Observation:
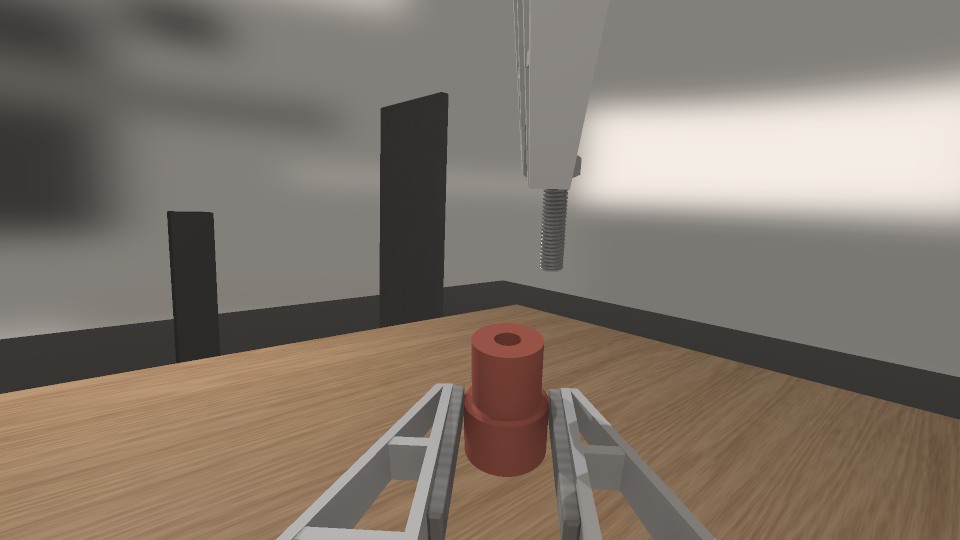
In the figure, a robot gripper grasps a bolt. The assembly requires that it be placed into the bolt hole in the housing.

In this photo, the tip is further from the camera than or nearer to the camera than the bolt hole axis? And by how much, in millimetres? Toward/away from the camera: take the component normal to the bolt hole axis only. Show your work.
Tip at (551, 267), bolt hole at (507, 339)
Gap along the axis ≈ 13.4 mm
Pushed straight in, it lands at (547, 339)
Its miss has a component of 2.1 px further from the camera
Scale that way ≈ 2.68 px/mm
Offset = 2.1 / 2.68 = 0.8 mm
Answer: 0.8 mm further
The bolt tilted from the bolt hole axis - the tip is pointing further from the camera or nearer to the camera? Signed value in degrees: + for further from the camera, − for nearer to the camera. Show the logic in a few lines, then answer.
If it were straight, the bolt would be seen about 71° from end-on
It's seen about 67° from end-on
Its tail end leans 71 - 67 = 4° nearer to the camera, so its tip points further from the camera
Answer: 4
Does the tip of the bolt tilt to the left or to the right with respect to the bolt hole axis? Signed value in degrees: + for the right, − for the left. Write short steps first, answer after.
Tip at (551, 267)
10 mm back along its center line: (554, 210)
If it were straight, that would be at (554, 209)
The difference has a component of 0.0 px to the left
At about 6.31 px/mm, that's 0.0 / 6.31 = 0.0 mm
Its tail end leans asin(0.0 / 10) = 0° that way
Answer: 0
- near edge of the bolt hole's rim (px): (506, 345)
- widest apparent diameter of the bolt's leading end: 24 px
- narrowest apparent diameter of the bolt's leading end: 9 px
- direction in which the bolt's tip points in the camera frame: [0.00, 0.92, 0.39]
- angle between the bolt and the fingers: 4°
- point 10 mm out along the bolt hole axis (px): (509, 286)
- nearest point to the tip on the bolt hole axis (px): (509, 267)
